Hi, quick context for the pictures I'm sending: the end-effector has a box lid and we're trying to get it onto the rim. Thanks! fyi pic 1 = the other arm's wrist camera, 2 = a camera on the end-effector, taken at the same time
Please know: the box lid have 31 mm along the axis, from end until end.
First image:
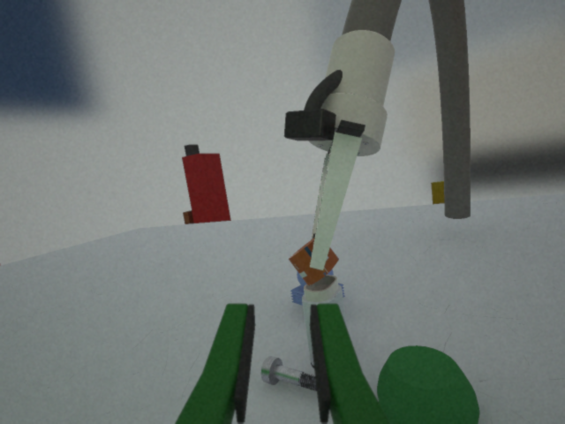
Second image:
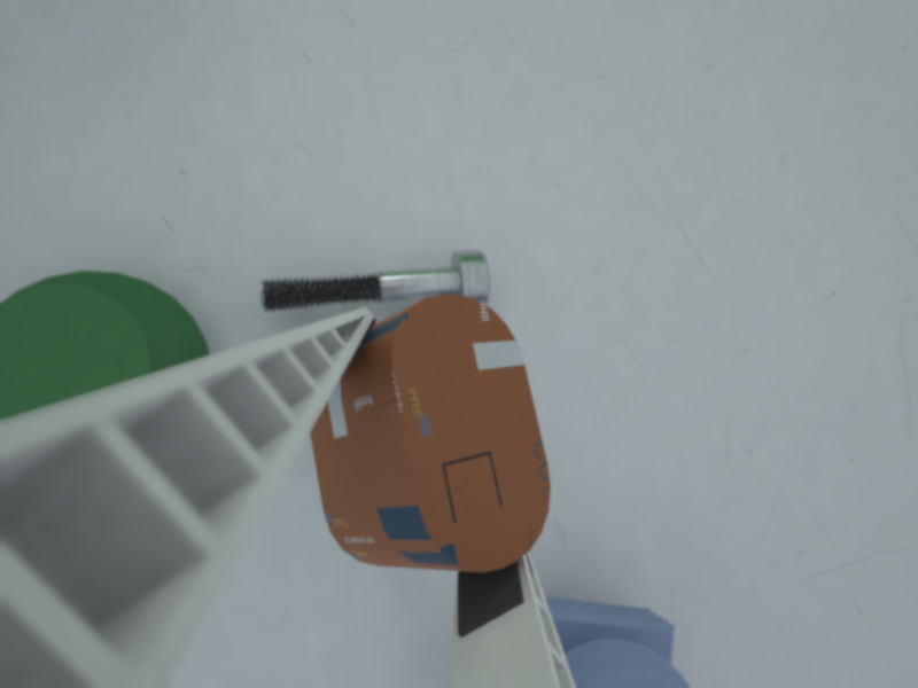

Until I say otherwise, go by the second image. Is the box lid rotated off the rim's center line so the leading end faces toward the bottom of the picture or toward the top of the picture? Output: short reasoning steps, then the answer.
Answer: Leading end at (380, 446)
30 mm back along its center line: (473, 425)
If it were straight, that would be at (387, 455)
The difference has a component of 28.2 px toward the top of the picture
At about 6.12 px/mm, that's 28.2 / 6.12 = 4.6 mm
Its rear end leans asin(4.6 / 30) = 9° that way, so its leading end points toward the bottom of the picture
=> Down

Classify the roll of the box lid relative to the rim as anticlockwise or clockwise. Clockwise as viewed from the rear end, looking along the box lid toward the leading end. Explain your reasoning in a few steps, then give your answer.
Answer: Across its leading end, its midline runs from (360, 339) to (401, 561)
Matched to the rim, that would run from (364, 339) to (397, 562)
So it's rolled about 3° anticlockwise
=> Anticlockwise

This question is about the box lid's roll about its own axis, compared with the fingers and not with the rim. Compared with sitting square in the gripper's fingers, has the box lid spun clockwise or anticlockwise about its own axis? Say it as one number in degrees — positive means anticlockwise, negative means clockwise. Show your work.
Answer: Across its leading end, its midline runs from (360, 339) to (401, 561)
Square in the fingers, that would run from (311, 358) to (443, 528)
So it's rolled about 31° clockwise
=> -31

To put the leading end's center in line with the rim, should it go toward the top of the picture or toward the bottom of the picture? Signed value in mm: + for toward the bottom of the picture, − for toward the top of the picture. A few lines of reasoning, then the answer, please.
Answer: Leading end at (380, 446), rim at (399, 440)
Gap along the axis ≈ 11.4 mm
Pushed straight on, it lands at (378, 444)
Its miss has a component of 4.1 px toward the bottom of the picture
Scale that way ≈ 4.4 px/mm
Offset = 4.1 / 4.4 = 0.9 mm
=> -0.9

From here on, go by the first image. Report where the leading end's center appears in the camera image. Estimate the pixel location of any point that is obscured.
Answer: (324, 271)

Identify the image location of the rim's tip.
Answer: (320, 282)

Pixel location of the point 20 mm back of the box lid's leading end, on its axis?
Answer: (311, 255)

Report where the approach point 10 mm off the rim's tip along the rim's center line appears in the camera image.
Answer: (319, 273)

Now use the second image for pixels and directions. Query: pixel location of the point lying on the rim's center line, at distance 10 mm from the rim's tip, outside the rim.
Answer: (402, 441)

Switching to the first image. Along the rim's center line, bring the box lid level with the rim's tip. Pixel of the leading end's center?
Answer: (325, 282)

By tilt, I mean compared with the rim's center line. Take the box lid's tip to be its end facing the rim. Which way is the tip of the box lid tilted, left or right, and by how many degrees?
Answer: Right, 30 degrees

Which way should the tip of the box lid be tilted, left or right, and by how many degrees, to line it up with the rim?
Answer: Left, 30 degrees
